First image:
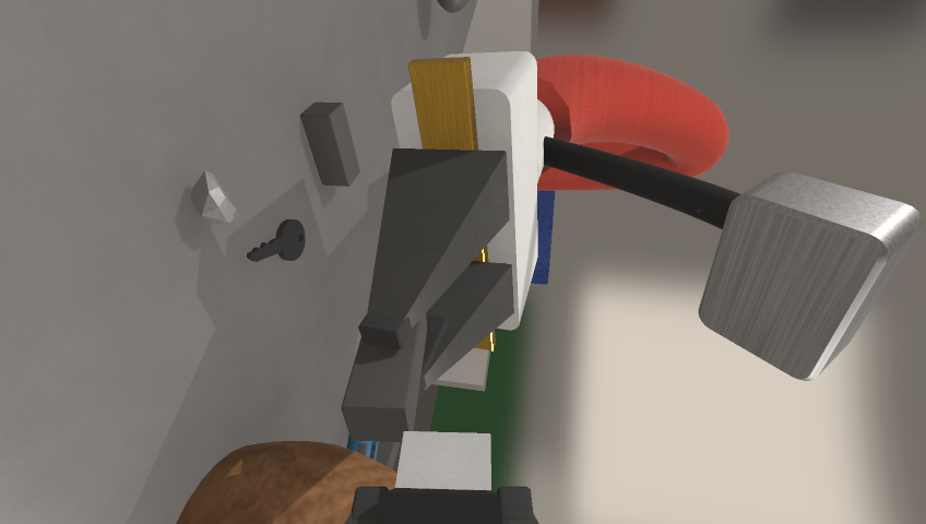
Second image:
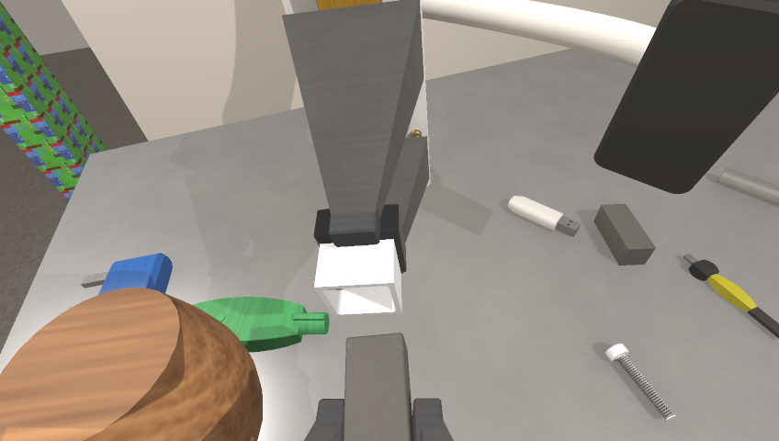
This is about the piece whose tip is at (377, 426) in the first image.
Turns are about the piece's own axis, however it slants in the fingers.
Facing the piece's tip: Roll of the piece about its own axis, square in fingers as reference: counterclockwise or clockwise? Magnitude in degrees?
clockwise, 6°

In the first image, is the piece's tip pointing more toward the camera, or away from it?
toward

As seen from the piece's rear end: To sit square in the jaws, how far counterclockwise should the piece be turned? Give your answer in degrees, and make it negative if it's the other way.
-6
